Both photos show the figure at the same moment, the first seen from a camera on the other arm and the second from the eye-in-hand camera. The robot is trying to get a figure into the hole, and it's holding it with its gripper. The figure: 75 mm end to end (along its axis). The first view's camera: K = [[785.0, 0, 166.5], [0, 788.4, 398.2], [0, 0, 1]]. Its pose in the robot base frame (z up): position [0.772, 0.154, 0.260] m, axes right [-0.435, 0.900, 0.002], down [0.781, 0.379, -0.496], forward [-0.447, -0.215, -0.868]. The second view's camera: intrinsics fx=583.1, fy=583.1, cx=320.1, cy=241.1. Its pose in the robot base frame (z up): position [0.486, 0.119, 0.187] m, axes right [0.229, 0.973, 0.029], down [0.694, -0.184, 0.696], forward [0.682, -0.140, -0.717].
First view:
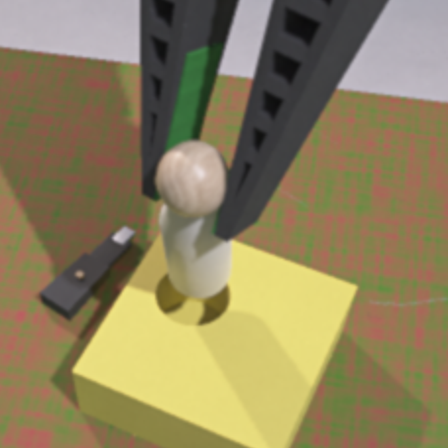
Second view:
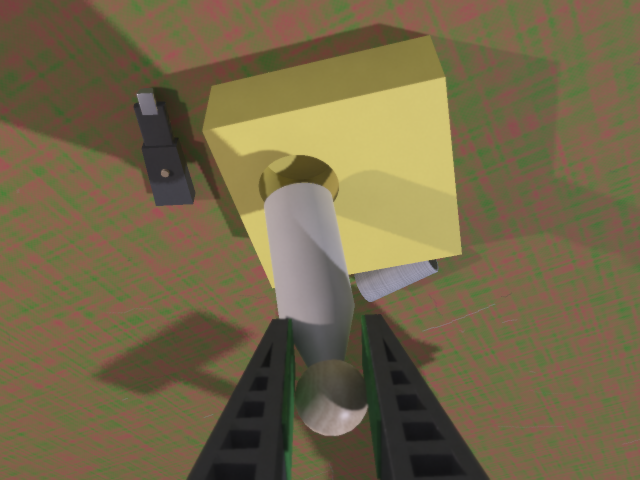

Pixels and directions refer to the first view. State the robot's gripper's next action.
Tilt the figure's tail end 2.9 deg right and 17.5 deg farther from the camera, pivoting on its leading end. Move the figure 2.9 mm closer to the camera. Then slide it straight in.
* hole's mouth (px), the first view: x=193, y=294
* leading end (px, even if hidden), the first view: x=199, y=268
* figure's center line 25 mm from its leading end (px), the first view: x=197, y=239
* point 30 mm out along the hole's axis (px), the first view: x=195, y=239
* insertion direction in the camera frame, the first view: [0.00, 0.50, 0.87]
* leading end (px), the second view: x=298, y=202
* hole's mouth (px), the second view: x=298, y=187
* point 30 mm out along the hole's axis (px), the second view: x=299, y=248
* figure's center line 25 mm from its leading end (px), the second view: x=309, y=269
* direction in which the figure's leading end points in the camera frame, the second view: [-0.16, -0.86, 0.49]
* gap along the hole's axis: 11.8 mm
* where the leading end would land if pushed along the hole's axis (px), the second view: x=298, y=180
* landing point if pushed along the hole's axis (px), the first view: x=198, y=288
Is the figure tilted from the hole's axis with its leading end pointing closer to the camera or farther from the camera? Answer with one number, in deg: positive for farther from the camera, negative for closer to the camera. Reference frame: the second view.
-15.9
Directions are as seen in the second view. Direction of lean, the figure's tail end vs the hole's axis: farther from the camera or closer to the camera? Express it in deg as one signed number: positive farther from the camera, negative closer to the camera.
15.9
